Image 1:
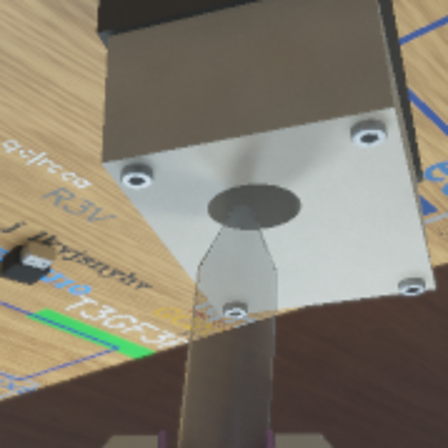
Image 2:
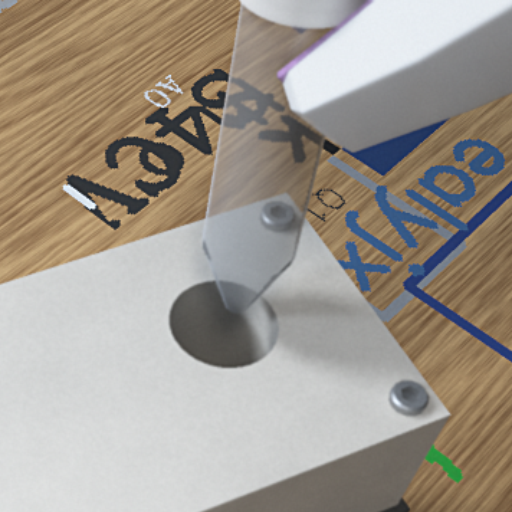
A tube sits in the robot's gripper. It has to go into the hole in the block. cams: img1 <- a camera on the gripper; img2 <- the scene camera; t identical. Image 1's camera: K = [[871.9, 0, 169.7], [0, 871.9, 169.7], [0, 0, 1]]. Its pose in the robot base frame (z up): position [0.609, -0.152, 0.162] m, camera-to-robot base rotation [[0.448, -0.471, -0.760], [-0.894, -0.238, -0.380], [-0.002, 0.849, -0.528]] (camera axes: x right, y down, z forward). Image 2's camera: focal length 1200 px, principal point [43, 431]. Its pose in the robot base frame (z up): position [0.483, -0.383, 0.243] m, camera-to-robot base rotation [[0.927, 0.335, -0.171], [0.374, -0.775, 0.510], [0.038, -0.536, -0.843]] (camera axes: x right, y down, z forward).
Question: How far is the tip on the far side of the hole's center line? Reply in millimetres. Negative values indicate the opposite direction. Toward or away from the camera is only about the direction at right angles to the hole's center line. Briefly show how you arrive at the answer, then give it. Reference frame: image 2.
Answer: Image 2: tip at [236, 305], hole at [223, 323]
Image 1: tip at [243, 209], hole at [254, 208]
Let g be the gap along the axis, d the offset away from image 2's camera, and s the offset to the right in image 2
s ≈ 1.4 mm
In image 2 it looks 3.8 mm out along the axis: 0.63 g + 0.78 d = 3.8
In image 1 it looks 0.2 mm out along the axis: 0.87 g - 0.23 d - 0.43 s = 0.2
Solving: g = 1.8 mm, d = 3.4 mm
Answer: 3.4
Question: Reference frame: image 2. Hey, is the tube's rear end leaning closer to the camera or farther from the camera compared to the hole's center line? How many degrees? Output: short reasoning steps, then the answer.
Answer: Tip at [236, 305]
50 mm back along its center line: [284, 71]
If it were straight, that would be at [294, 96]
The difference has a component of 23.7 px farther from the camera
At about 4.48 px/mm, that's 23.7 / 4.48 = 5.3 mm
Its rear end leans asin(5.3 / 50) = 6° that way, so its tip points closer to the camera
Answer: 6 degrees farther
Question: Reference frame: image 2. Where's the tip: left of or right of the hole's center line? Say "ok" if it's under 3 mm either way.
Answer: ok
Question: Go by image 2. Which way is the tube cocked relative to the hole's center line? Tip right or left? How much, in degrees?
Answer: 3 degrees right
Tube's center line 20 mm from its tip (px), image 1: [235, 296]
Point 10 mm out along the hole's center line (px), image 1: [256, 249]
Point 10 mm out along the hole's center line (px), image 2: [233, 288]
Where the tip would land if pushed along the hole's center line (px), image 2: [234, 311]
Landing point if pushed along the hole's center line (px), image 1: [242, 202]
